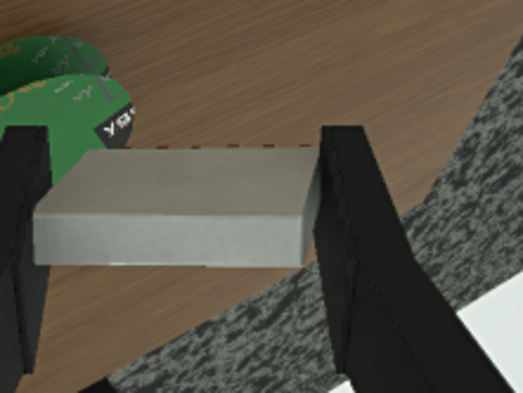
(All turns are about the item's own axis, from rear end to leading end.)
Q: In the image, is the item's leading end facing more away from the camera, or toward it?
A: away

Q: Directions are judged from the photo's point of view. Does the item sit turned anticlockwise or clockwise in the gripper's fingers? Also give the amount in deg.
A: 4 deg anticlockwise

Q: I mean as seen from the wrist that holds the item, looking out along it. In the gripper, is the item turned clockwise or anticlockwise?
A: anticlockwise
